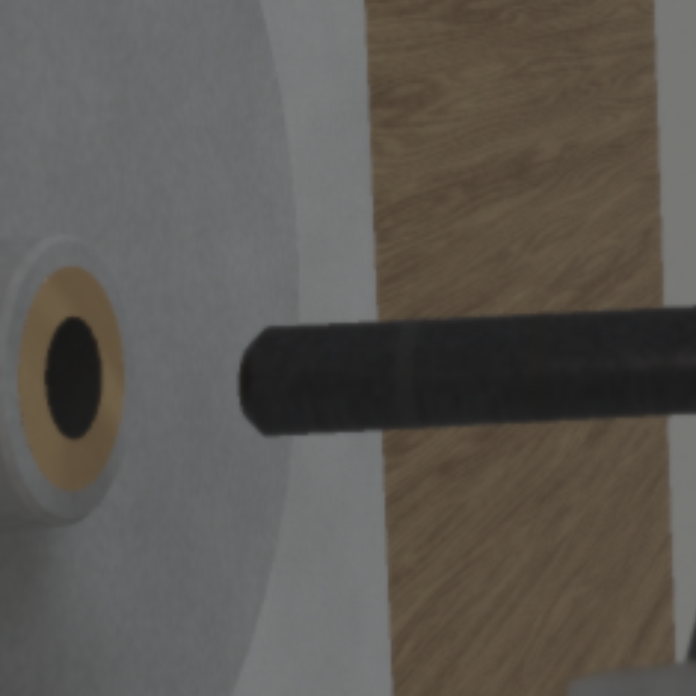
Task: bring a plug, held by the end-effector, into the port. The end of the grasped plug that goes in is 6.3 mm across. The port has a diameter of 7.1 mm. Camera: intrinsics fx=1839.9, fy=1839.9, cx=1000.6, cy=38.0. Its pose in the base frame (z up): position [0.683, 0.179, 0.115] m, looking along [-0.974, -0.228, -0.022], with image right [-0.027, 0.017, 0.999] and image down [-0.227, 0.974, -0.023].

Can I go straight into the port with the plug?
No. Swing the plug's tail end 2° up in the image and 2° closer to the camera, pivoting on its tip. Move the plug 1.2 mm up in the image and 0.5 mm closer to the camera. Then slide it straight in.
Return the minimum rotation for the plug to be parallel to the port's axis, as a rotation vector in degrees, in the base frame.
[2, 2, 0]
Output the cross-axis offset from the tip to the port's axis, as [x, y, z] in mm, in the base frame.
[0.6, -1.1, -0.1]
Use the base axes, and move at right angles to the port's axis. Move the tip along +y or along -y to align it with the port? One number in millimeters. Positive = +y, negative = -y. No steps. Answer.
-1.1
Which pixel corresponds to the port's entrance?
(73, 377)
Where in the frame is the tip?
(251, 382)
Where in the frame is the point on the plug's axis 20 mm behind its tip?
(598, 364)
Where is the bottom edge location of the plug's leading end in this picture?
(251, 420)
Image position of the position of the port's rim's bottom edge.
(75, 439)
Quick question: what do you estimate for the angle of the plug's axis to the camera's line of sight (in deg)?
72°
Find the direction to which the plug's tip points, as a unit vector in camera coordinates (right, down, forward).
[-1.00, 0.04, -0.07]
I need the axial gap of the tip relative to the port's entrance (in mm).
9.9 mm
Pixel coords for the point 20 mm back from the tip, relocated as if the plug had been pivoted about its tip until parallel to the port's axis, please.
(595, 350)
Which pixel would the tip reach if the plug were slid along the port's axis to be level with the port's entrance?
(78, 397)
